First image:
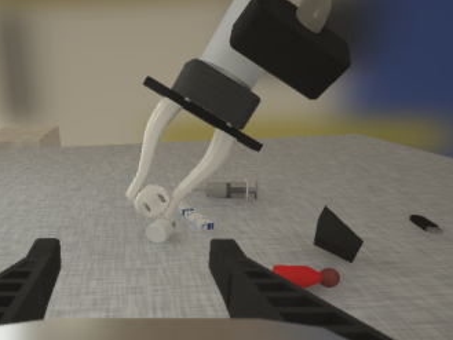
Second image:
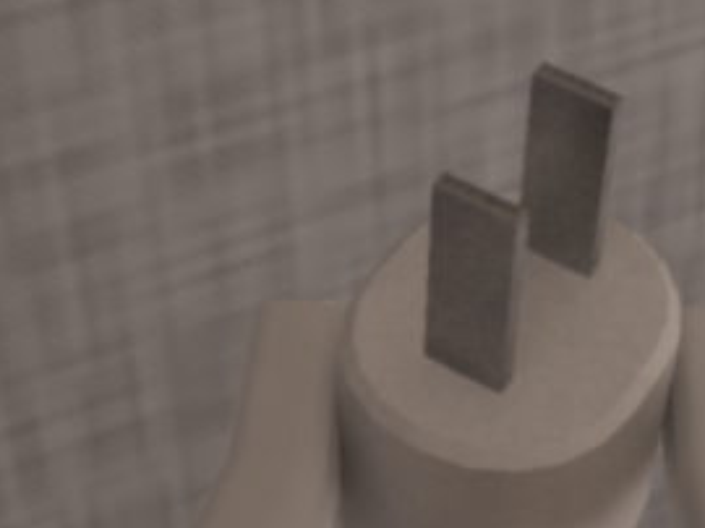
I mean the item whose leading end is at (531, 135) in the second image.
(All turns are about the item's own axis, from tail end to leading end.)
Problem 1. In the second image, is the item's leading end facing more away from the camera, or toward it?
toward

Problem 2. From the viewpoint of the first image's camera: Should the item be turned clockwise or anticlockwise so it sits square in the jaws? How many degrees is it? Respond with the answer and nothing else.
anticlockwise, 29.9 degrees
